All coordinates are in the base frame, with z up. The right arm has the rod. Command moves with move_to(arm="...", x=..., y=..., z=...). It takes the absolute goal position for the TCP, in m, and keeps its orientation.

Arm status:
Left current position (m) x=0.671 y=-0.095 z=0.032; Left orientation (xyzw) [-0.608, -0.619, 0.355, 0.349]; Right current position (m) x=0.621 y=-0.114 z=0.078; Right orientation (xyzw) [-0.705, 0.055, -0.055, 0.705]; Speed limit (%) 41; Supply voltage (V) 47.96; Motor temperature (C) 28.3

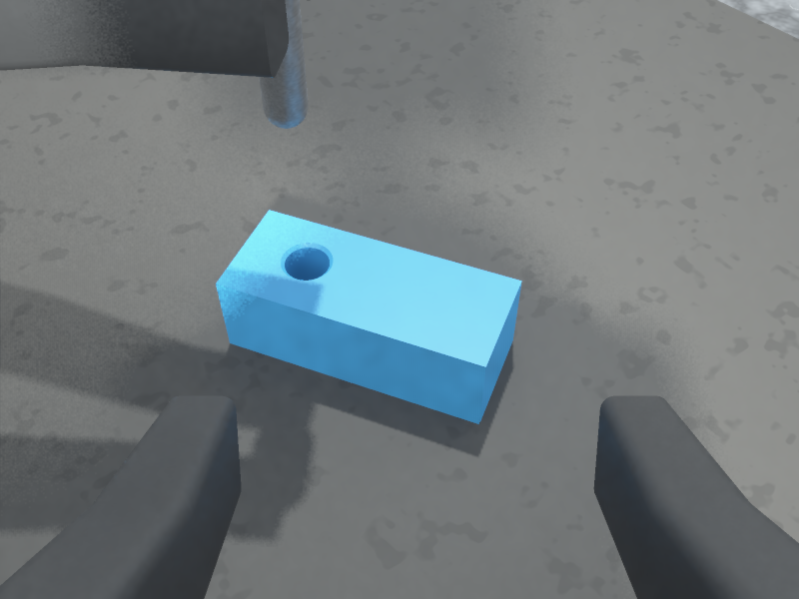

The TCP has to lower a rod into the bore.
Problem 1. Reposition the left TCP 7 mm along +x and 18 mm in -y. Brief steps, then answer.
Now at x=0.671 y=-0.095 z=0.032
Move by x=0.007 y=-0.018 z=0.000
x: 0.671 + 0.007 = 0.678
y: -0.095 - 0.018 = -0.113
z: 0.032 + 0.000 = 0.032
=> move_to(arm="left", x=0.678, y=-0.113, z=0.032)
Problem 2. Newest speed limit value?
41%
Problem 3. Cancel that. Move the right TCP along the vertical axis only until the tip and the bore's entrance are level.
move_to(arm="right", x=0.621, y=-0.114, z=0.046)
